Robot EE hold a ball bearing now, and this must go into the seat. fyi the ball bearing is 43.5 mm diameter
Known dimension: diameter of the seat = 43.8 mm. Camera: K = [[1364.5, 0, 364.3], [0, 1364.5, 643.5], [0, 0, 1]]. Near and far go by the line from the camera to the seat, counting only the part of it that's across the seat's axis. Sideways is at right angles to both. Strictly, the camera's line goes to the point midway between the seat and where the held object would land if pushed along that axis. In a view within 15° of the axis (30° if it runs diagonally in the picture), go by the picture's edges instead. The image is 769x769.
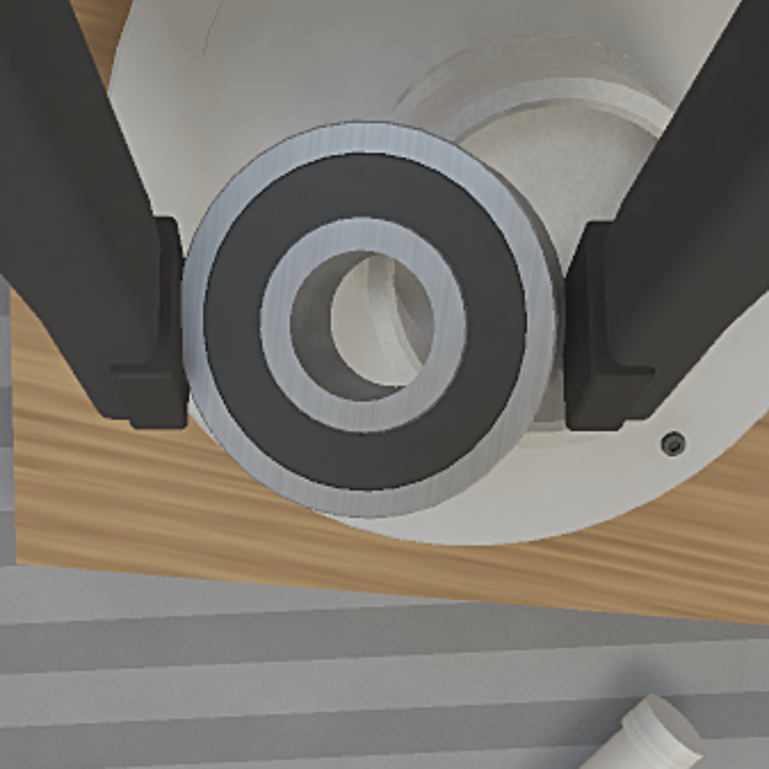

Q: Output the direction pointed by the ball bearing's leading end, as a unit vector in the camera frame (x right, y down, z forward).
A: [0.19, -0.26, 0.95]
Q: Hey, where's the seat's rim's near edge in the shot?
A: (504, 119)
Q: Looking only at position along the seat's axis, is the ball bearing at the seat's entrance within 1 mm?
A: no
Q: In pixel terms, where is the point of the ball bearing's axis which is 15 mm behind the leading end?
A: (371, 324)
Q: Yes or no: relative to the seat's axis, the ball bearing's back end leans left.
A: yes
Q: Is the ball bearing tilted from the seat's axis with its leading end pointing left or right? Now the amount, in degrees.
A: 7° right
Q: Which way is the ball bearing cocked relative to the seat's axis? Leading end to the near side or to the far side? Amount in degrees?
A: 19° to the far side
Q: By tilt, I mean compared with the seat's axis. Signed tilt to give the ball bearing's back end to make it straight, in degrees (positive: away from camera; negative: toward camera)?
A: +19°
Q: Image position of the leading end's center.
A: (394, 320)
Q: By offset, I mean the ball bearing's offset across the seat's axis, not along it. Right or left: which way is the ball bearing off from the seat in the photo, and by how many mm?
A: Left, 21.4 mm
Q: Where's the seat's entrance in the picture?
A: (553, 275)
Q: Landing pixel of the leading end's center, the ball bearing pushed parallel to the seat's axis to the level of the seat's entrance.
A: (387, 280)
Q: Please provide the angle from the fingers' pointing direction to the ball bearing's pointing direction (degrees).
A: 30
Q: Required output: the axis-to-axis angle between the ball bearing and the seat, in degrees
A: 20
